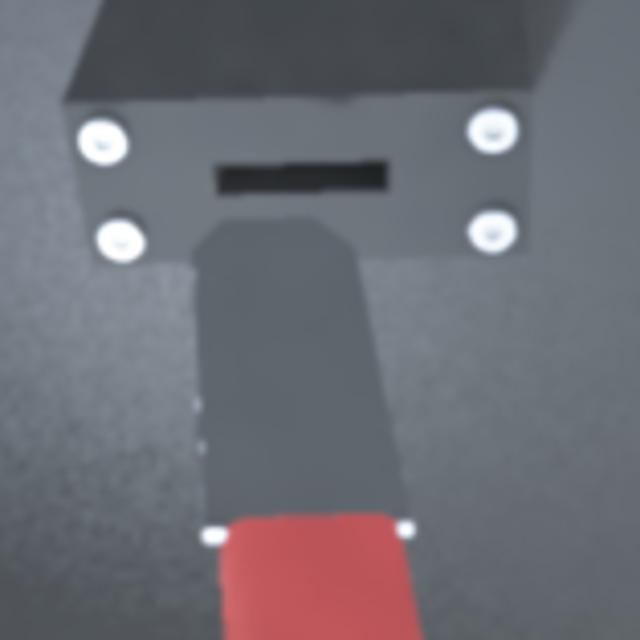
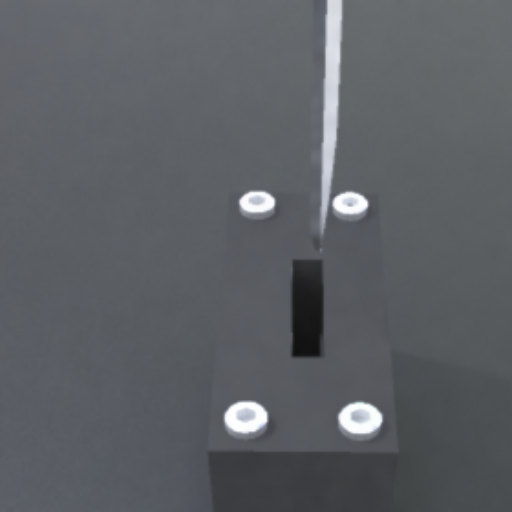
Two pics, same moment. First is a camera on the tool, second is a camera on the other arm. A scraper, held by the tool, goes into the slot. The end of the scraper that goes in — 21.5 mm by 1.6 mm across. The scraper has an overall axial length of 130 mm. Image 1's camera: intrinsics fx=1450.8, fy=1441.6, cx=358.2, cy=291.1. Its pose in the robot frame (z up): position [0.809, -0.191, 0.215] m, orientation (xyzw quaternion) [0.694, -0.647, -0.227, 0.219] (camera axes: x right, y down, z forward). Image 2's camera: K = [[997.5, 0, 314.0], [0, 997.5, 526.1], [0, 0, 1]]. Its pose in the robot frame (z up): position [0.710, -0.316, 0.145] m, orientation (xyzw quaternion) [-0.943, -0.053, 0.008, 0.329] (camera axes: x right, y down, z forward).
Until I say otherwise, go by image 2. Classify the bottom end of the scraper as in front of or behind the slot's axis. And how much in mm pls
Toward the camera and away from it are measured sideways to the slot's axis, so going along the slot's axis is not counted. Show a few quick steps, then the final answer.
Image 2: tip at (322, 222), slot at (307, 306)
Image 1: tip at (269, 220), slot at (301, 178)
Let g be the gap along the axis, d the offset away from image 2's camera, and s the offset to the right in image 2
s ≈ 2.1 mm
In image 2 it looks 13.0 mm out along the axis: 0.78 g + 0.63 d = 13.0
In image 1 it looks -3.6 mm across the axis (right is positive): -0.99 d - 0.15 s = -3.6
Solving: g = 14.0 mm, d = 3.3 mm
Answer: 3.3 mm behind
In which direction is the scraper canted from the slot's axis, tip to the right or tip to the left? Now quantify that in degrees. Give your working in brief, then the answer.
Tip at (322, 222)
30 mm back along its center line: (327, 50)
If it were straight, that would be at (328, 32)
The difference has a component of 0.2 px to the left
At about 7.47 px/mm, that's 0.2 / 7.47 = 0.0 mm
Its rear end leans asin(0.0 / 30) = 0° that way
Answer: 0 deg
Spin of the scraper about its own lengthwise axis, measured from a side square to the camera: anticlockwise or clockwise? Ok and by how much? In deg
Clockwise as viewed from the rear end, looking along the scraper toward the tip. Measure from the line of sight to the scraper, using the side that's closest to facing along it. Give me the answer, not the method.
5 deg clockwise
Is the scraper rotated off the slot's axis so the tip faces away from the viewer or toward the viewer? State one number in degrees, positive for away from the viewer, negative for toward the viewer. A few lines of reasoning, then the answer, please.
If it were straight, the scraper would be seen about 55° from end-on
It's seen about 47° from end-on
Its rear end leans 55 - 47 = 8° toward the viewer, so its tip points away from the viewer
Answer: 8
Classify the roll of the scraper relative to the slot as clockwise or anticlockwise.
Clockwise
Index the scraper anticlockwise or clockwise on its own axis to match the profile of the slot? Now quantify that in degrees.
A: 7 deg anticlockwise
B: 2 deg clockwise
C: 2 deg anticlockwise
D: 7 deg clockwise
A
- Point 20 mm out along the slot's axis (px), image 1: (292, 257)
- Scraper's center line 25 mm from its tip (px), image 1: (283, 332)
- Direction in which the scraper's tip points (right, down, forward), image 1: [-0.12, -0.59, 0.80]
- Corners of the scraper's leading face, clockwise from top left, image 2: (324, 195), (329, 196), (320, 251), (315, 250)
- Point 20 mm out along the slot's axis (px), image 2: (309, 201)
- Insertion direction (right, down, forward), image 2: [-0.02, 0.62, 0.78]
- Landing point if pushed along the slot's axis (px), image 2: (320, 294)
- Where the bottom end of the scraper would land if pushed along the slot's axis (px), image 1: (277, 166)
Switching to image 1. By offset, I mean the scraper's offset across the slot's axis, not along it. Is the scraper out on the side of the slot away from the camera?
No
